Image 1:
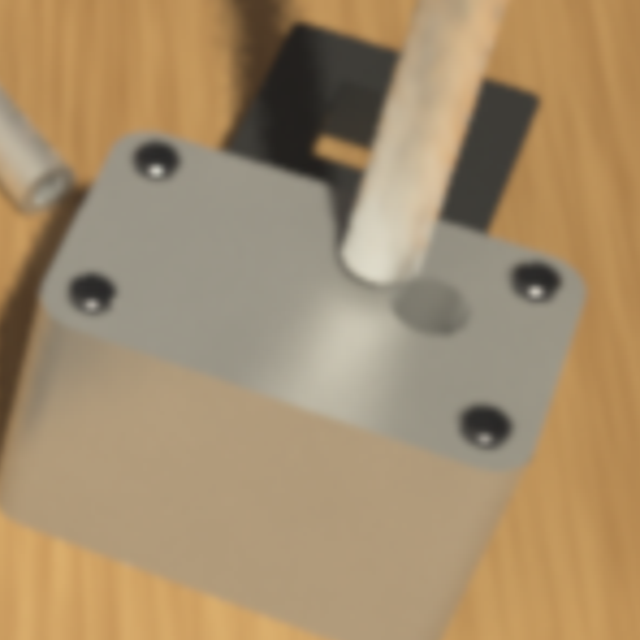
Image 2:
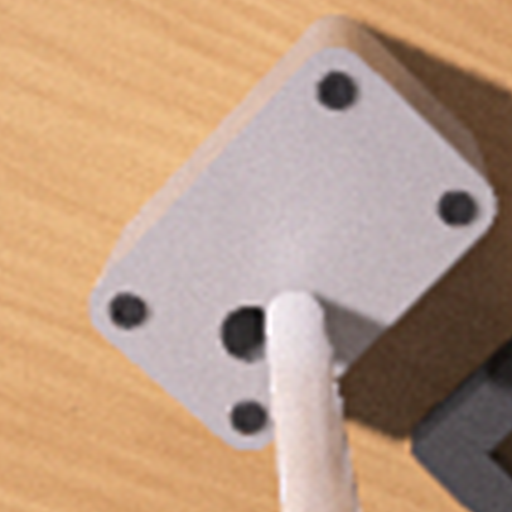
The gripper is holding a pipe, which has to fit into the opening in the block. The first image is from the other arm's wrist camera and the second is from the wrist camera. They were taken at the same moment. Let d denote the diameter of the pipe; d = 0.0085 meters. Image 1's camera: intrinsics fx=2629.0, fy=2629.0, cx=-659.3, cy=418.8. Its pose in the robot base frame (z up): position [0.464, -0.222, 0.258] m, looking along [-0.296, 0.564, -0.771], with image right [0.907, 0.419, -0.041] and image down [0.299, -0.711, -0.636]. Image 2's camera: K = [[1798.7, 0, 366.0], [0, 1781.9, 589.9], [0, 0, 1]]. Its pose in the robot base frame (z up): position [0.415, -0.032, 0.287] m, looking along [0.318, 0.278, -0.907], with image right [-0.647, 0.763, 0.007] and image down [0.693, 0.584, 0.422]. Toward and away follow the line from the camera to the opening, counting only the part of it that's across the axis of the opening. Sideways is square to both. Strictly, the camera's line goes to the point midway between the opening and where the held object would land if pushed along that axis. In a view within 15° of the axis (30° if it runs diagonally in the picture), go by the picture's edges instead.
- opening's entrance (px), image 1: [429, 306]
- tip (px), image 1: [381, 257]
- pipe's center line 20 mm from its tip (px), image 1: [423, 123]
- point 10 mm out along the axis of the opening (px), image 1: [455, 245]
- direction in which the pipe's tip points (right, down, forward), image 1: [0.06, 0.68, 0.73]
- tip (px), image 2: [294, 319]
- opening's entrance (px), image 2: [249, 334]
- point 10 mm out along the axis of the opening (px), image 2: [246, 354]
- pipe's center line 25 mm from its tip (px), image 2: [302, 372]
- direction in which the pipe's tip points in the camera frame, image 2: [-0.07, -0.42, 0.90]
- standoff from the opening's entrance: 2.1 mm
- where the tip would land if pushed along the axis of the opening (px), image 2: [295, 315]
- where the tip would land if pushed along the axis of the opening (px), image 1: [376, 270]

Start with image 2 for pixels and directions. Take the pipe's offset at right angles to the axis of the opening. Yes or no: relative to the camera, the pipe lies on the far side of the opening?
No

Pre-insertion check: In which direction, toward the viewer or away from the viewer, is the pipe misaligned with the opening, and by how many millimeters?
Toward the viewer, 3.9 mm

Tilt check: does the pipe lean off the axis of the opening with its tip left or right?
left

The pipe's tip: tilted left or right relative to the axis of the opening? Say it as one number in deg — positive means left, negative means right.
4

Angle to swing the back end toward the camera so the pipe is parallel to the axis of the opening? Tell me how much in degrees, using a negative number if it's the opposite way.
-1

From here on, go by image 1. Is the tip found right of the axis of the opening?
no

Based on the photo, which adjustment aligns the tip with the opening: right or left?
right
